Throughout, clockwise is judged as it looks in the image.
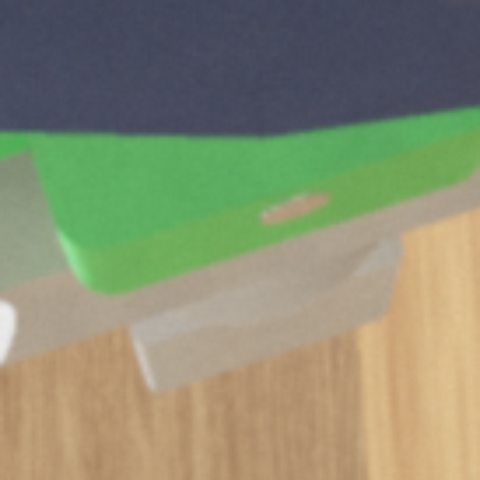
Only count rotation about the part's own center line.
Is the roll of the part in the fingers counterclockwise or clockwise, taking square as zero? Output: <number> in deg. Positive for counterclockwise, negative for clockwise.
15
